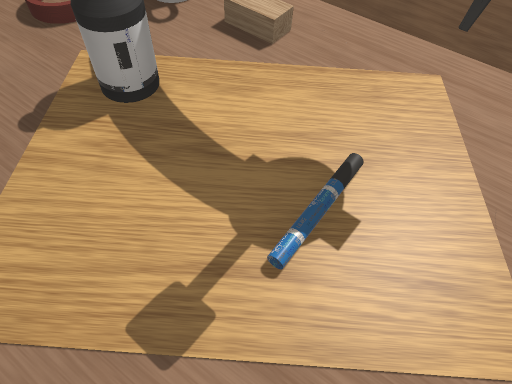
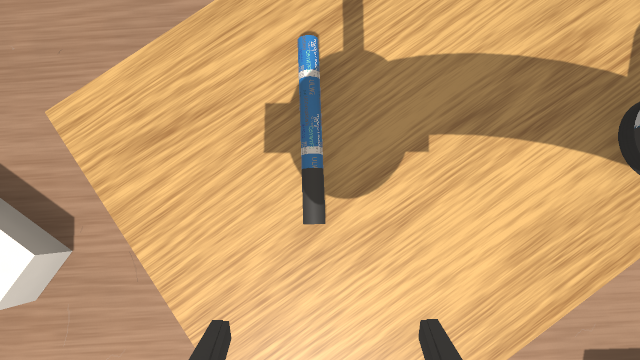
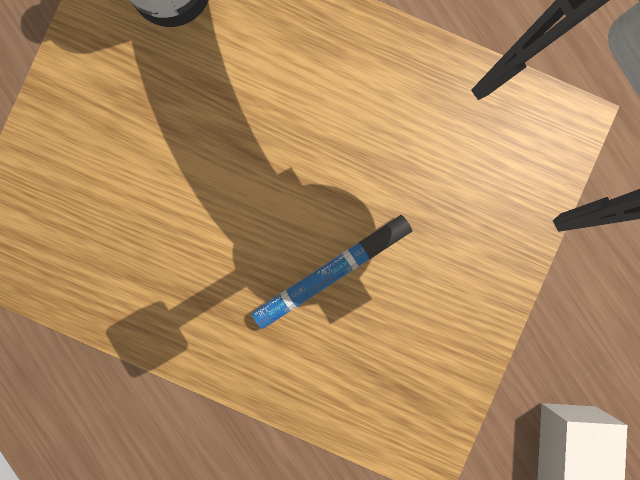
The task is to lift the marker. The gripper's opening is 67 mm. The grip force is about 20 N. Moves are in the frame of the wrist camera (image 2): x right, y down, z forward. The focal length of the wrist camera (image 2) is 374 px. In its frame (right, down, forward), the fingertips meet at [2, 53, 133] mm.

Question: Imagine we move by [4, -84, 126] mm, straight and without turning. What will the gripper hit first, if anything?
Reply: Nothing

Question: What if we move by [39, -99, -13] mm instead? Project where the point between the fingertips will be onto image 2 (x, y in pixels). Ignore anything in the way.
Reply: [447, 35]

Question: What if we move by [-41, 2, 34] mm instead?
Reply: [232, 302]

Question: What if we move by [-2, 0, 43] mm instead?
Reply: [319, 292]

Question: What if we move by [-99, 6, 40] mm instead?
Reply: [110, 307]

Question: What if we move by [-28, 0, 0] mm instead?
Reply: [246, 328]

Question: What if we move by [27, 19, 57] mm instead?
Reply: [375, 322]
